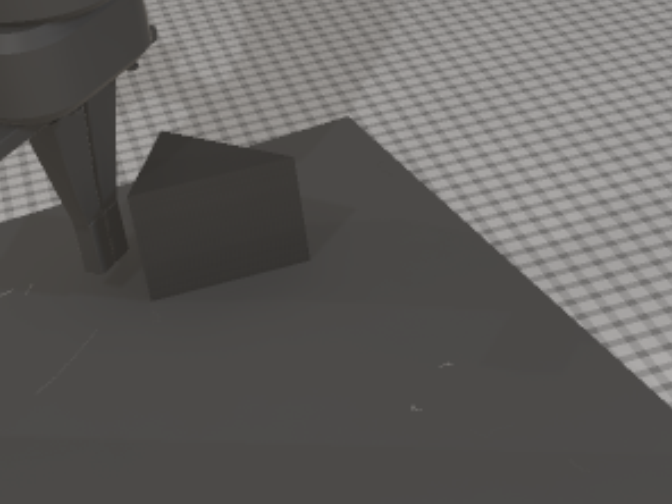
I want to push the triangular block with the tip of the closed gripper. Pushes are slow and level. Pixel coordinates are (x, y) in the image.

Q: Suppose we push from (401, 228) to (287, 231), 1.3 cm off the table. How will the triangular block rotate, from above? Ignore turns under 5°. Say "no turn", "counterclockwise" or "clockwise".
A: no turn
